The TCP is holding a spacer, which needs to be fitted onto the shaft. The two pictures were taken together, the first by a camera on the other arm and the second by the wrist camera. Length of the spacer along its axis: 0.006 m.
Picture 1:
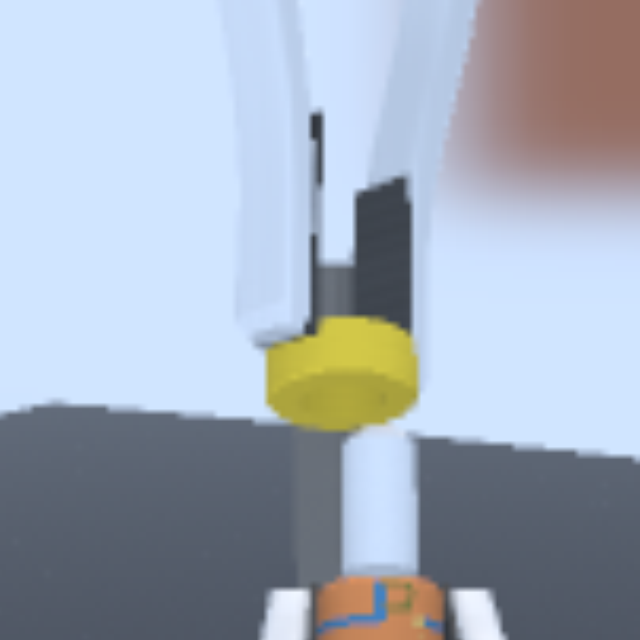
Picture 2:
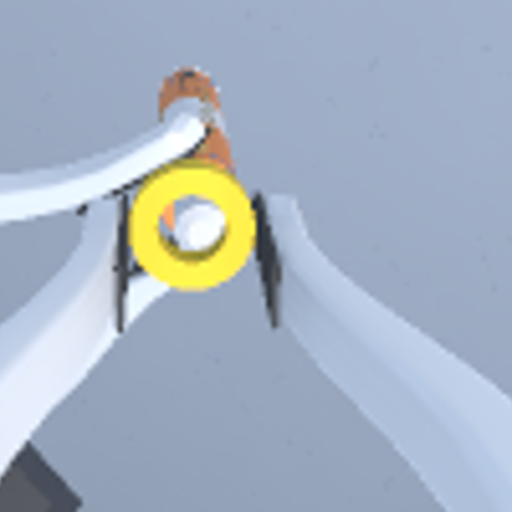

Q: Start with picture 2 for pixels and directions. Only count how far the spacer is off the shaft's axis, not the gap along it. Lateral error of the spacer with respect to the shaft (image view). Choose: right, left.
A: Left
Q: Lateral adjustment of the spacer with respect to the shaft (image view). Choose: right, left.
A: Right
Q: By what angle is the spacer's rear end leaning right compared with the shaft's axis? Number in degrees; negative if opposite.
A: 0.3
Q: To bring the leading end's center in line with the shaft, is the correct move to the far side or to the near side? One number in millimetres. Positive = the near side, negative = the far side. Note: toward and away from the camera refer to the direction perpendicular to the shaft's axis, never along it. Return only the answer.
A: -3.9
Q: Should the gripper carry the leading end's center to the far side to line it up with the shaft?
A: Yes
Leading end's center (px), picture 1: [342, 401]
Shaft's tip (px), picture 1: [379, 431]
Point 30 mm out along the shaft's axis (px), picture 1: [376, 196]
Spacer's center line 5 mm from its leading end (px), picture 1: [341, 361]
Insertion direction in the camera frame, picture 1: [0.00, 0.96, -0.26]
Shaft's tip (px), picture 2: [202, 235]
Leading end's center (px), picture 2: [191, 218]
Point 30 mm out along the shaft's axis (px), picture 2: [209, 311]
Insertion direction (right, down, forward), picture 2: [-0.03, -0.30, 0.96]
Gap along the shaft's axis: 3.9 mm
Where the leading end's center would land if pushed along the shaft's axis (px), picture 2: [190, 210]
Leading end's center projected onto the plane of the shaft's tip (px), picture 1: [342, 434]
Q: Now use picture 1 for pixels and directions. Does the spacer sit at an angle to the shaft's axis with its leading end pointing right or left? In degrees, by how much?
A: Right, 2.0°
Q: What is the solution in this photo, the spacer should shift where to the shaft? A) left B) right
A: B
